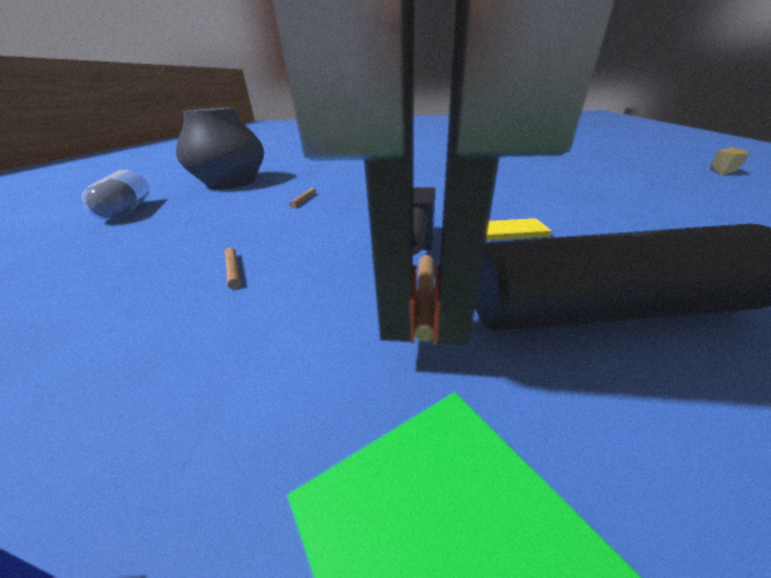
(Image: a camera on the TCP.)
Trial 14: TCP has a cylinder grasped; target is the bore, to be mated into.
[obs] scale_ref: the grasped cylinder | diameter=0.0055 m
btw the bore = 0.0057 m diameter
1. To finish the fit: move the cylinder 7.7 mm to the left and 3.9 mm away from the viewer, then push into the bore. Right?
Not yet. Tilt the cylinder's rear end 4 degrees to the left and 4 degrees toward the viewer, pivoting on its leading end. Then make that move, and guide it straight in.
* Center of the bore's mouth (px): x=410, y=244
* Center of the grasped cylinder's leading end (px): x=426, y=261
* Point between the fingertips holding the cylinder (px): x=424, y=323
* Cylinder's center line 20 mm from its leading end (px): x=425, y=295
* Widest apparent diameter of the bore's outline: 13 px
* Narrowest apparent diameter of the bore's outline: 12 px
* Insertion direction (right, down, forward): [0.17, -0.55, 0.82]
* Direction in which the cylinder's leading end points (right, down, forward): [0.12, -0.61, 0.79]
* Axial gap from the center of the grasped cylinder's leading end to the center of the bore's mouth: 19.9 mm
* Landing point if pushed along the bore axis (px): x=429, y=239
